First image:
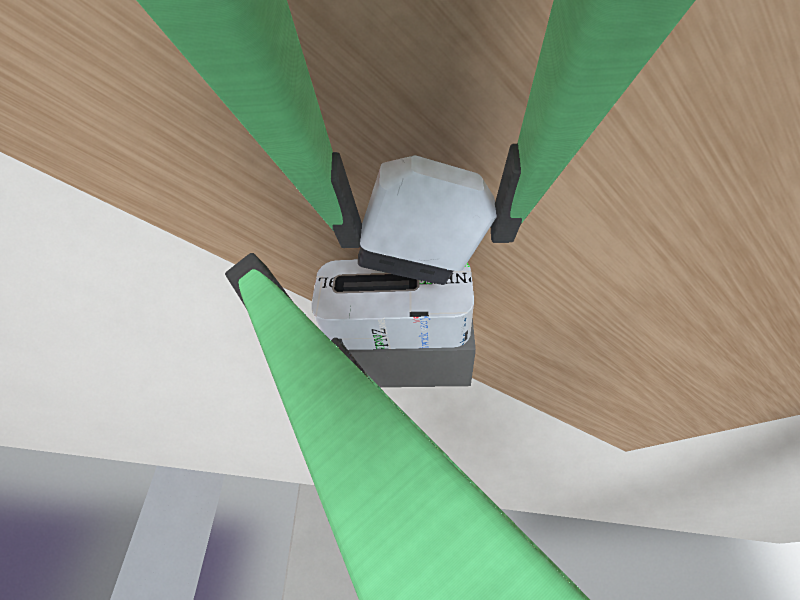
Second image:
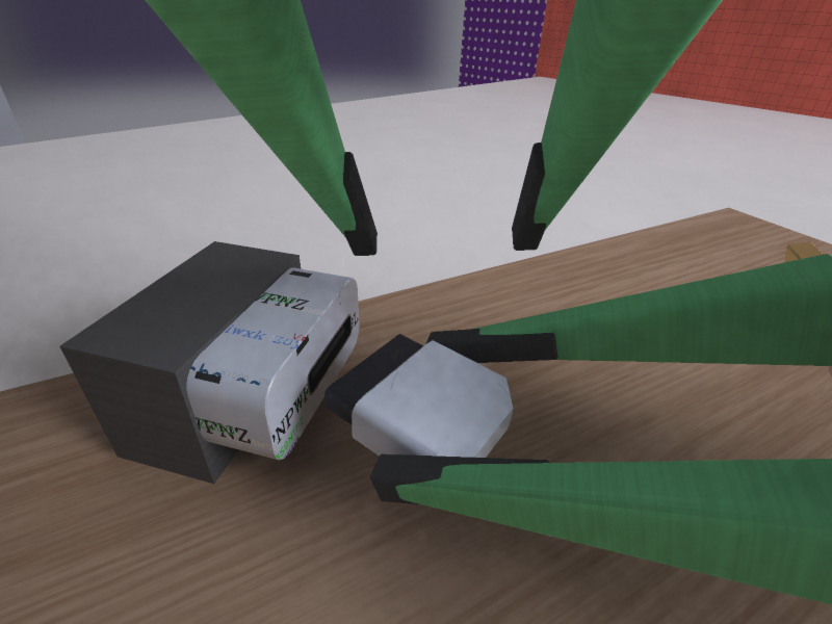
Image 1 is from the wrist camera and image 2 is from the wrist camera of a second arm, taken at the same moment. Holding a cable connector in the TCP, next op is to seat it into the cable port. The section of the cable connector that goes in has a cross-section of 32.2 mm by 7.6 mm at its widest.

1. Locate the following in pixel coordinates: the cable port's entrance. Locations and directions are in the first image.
(375, 282)
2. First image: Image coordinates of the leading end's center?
(402, 268)
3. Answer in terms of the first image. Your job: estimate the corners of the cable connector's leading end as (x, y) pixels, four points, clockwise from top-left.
(358, 250), (445, 270), (446, 286), (356, 266)
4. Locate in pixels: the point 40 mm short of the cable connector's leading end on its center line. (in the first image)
(446, 175)
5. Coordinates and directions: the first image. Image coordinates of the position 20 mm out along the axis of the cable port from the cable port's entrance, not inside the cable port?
(369, 247)
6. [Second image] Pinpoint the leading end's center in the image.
(365, 368)
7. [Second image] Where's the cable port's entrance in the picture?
(331, 351)
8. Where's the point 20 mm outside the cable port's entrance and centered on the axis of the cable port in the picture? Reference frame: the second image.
(391, 363)
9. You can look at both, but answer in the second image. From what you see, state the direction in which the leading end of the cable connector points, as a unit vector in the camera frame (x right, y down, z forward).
[-0.80, -0.39, 0.46]
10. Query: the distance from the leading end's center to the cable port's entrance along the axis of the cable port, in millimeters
16 mm
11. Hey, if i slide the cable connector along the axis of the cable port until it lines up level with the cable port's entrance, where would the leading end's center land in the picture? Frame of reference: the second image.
(313, 357)
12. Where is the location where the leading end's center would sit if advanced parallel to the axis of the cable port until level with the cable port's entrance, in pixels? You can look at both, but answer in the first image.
(405, 296)
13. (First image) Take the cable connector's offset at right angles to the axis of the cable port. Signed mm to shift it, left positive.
11 mm
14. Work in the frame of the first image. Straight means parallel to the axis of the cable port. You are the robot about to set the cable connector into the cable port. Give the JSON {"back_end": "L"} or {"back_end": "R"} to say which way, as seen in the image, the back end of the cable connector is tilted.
{"back_end": "R"}
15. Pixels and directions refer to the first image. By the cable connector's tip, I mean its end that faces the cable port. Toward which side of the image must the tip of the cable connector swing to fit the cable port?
Right
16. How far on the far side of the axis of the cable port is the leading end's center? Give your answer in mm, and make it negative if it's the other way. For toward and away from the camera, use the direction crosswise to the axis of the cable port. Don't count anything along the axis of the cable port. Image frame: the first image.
-9
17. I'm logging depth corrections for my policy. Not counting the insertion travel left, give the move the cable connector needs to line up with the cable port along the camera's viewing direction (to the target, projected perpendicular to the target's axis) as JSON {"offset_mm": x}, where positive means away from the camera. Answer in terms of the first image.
{"offset_mm": 9}
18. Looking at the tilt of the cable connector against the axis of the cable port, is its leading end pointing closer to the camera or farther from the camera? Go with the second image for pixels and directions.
farther
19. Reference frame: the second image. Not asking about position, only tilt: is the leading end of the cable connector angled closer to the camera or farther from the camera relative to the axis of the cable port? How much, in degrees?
farther, 15°
